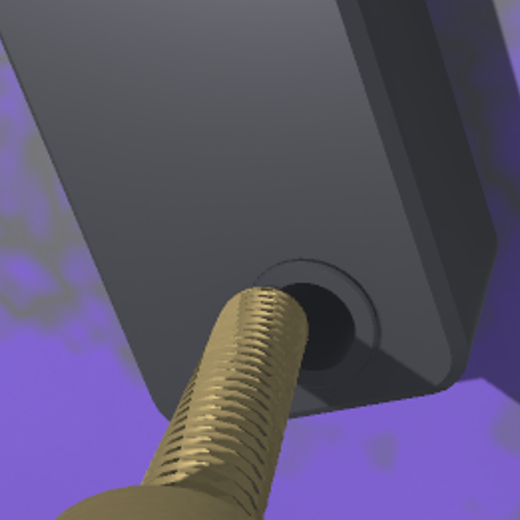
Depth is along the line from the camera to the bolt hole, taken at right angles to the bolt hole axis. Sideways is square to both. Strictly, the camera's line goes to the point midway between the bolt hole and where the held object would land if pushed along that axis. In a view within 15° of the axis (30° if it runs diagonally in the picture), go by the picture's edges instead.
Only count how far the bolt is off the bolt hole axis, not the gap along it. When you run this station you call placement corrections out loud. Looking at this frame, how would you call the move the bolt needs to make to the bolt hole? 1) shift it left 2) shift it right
2
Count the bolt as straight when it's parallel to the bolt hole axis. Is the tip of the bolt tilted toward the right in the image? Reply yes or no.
no
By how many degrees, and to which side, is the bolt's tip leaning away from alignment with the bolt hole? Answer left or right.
8 degrees, left
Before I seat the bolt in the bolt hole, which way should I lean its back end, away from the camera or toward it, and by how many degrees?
Away from the camera, by 6 degrees.
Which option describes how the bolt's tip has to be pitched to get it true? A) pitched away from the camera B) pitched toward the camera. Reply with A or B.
B
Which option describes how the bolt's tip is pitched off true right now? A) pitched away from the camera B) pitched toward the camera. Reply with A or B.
A
